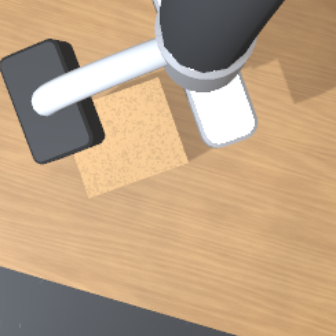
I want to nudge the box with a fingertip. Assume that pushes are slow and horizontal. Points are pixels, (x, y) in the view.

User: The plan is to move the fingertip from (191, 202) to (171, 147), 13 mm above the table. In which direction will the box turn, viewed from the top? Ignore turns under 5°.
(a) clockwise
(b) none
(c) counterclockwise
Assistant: c
